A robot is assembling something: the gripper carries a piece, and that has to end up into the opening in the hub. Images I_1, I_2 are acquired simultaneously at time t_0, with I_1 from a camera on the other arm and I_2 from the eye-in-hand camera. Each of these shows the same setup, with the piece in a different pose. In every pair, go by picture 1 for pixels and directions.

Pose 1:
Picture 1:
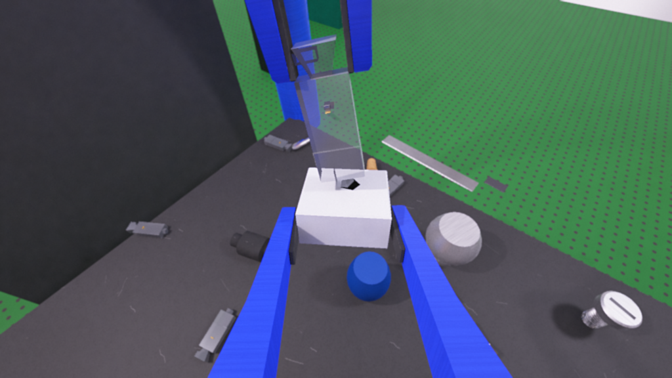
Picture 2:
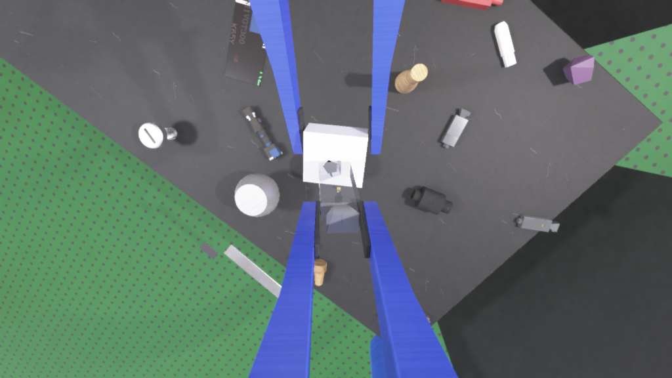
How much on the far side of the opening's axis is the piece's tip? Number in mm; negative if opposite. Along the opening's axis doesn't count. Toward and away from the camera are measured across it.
-2.1
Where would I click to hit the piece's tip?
(344, 182)
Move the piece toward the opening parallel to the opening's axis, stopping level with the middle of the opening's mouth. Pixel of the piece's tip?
(344, 186)
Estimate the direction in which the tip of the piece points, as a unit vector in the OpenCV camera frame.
[0.19, 0.79, 0.58]

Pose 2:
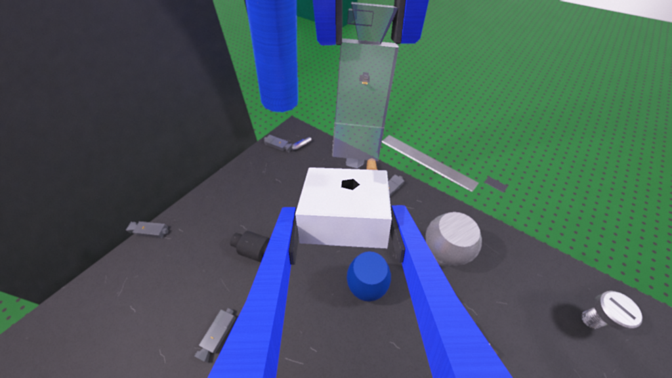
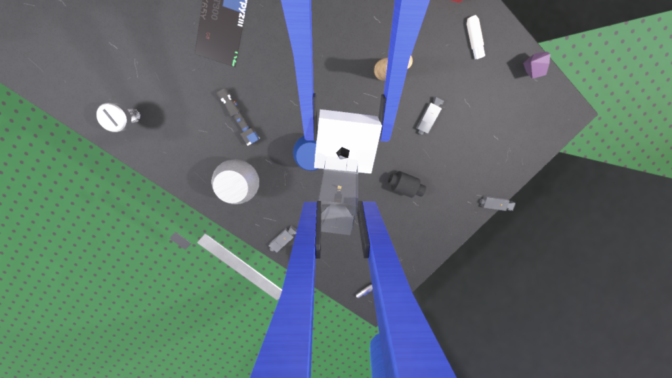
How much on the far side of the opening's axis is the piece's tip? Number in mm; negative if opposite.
-0.1
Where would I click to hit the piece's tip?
(354, 163)
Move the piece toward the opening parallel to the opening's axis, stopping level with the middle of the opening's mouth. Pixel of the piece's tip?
(353, 184)
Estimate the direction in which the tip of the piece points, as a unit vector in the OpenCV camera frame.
[-0.07, 0.81, 0.58]
